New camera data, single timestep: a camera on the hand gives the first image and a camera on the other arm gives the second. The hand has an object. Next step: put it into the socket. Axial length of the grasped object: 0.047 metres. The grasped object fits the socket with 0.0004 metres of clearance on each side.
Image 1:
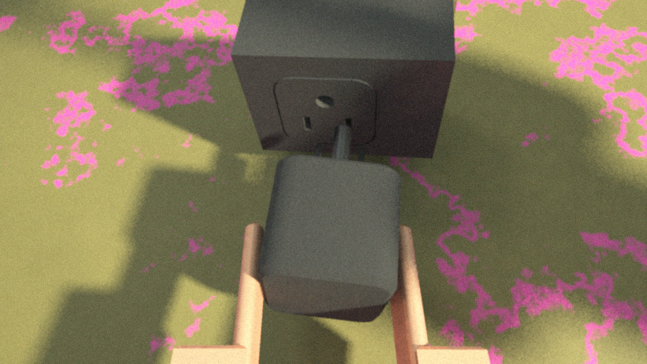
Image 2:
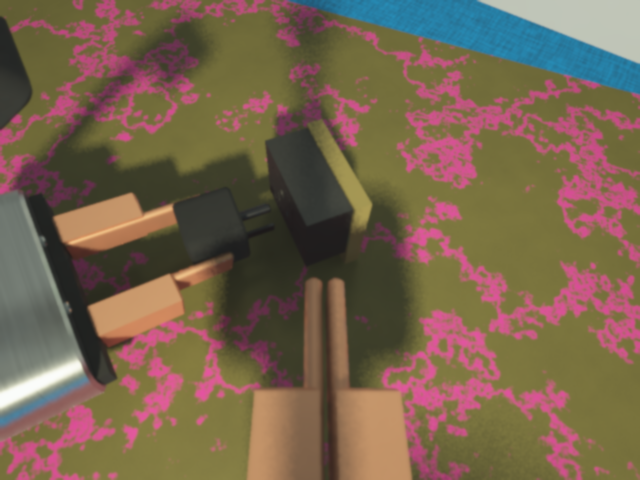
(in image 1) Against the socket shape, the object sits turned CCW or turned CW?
CW
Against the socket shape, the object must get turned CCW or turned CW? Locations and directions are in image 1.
CCW
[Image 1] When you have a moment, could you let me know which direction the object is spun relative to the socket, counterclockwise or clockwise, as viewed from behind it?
Clockwise
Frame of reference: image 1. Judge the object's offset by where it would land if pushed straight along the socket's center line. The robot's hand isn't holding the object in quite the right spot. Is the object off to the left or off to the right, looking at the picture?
It's off to the right.
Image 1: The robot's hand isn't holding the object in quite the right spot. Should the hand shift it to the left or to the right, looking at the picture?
It should shift it to the left.
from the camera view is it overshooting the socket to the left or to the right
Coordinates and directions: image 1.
to the right
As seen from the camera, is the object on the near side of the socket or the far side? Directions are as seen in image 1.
near
